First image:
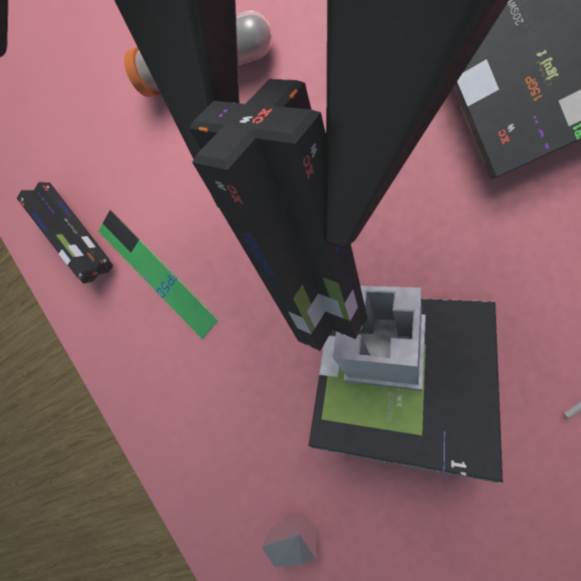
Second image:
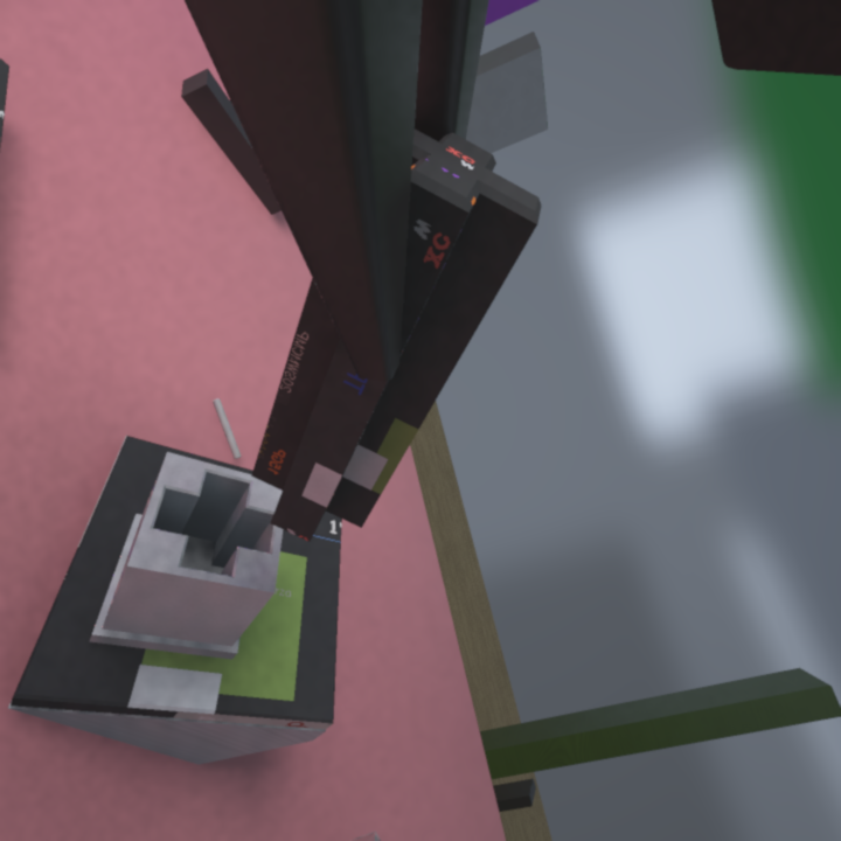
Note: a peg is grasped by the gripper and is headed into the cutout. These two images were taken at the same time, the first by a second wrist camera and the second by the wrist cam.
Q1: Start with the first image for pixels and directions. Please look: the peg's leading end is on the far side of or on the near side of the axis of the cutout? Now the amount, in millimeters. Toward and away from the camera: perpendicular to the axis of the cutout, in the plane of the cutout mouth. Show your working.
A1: The first image: tip at [328, 316], cutout at [377, 322]
The second image: tip at [313, 490], cutout at [219, 519]
Let g be the gap along the axis, d the offset away from the first image's camera, and s the offset to the right in the first image
s ≈ -18.4 mm
In the first image it looks 7.5 mm out along the axis: 0.37 g + 0.92 d + 0.12 s = 7.5
In the second image it looks 15.6 mm out along the axis: 0.56 g - 0.55 d + 0.62 s = 15.6
Solving: g = 42.0 mm, d = -6.3 mm
Answer: 6.3 mm to the near side
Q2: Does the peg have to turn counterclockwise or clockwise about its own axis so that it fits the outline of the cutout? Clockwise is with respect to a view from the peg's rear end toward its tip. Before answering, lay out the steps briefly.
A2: Across its tip, its midline runs from [311, 345] to [344, 289]
Matched to the cutout, that would run from [322, 347] to [334, 287]
So it's rolled about 19° clockwise
Answer: counterclockwise
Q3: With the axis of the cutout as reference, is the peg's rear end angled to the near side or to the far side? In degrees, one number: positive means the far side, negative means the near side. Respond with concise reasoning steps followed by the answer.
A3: Tip at [328, 316]
50 mm back along its center line: [294, 231]
If it were straight, that would be at [288, 250]
The difference has a component of 16.5 px to the far side
At about 2.79 px/mm, that's 16.5 / 2.79 = 5.9 mm
Its rear end leans asin(5.9 / 50) = 7° that way, so its tip points to the near side
Answer: 7
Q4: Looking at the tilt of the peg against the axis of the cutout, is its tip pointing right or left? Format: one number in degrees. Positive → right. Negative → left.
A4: -4
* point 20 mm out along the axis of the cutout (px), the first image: [372, 306]
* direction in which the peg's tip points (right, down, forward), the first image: [0.26, 0.55, 0.79]
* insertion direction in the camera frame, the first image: [0.29, 0.44, 0.85]
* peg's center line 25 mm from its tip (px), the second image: [342, 425]
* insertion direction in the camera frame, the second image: [-0.52, 0.63, 0.57]
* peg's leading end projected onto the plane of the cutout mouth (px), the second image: [258, 568]
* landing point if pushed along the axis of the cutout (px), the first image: [347, 347]
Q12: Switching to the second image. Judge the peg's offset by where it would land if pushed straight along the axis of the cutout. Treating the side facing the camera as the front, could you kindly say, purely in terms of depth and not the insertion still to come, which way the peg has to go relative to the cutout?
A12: Toward the back
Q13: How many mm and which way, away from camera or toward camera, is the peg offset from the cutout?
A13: 8.1 mm toward the camera.
